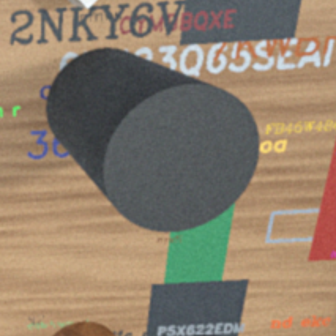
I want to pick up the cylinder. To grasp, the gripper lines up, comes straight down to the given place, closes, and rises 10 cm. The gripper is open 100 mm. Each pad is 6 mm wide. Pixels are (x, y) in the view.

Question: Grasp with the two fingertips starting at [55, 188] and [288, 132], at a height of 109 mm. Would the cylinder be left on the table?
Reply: No.
